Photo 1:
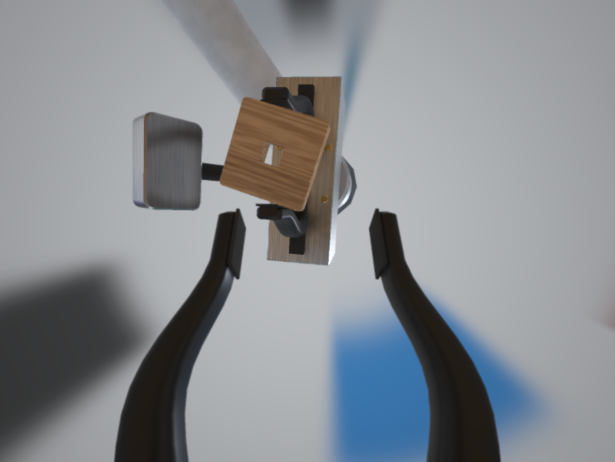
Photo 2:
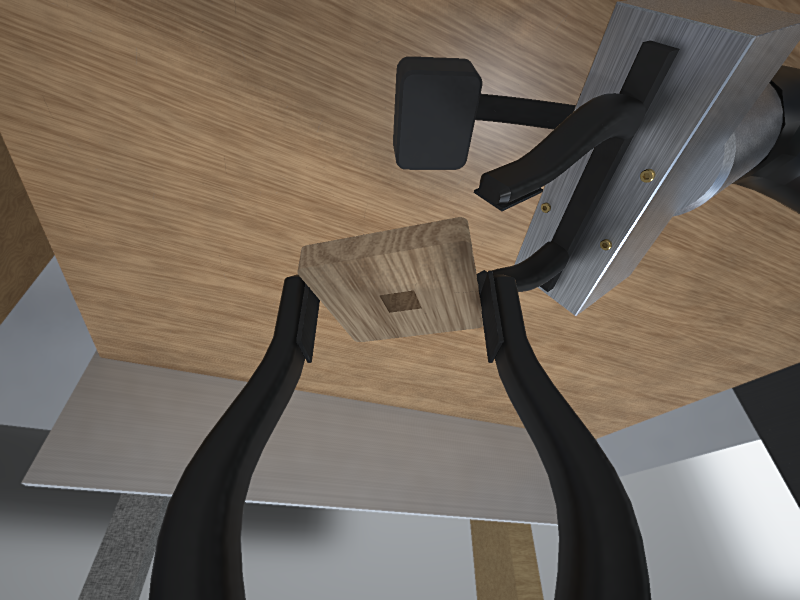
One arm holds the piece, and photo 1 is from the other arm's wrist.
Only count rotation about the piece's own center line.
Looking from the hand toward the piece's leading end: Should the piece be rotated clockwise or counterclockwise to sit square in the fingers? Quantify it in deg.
clockwise, 15°
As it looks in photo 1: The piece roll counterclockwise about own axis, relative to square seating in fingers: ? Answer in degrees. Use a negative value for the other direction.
-15
